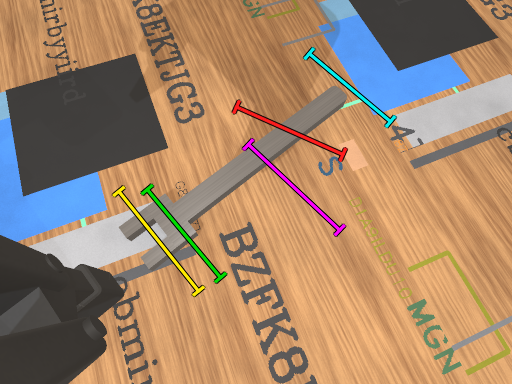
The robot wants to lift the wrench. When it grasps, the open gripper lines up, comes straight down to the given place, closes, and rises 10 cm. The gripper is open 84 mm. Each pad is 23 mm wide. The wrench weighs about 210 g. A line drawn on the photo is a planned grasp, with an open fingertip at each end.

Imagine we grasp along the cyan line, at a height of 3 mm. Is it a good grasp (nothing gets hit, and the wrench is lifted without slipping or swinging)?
No
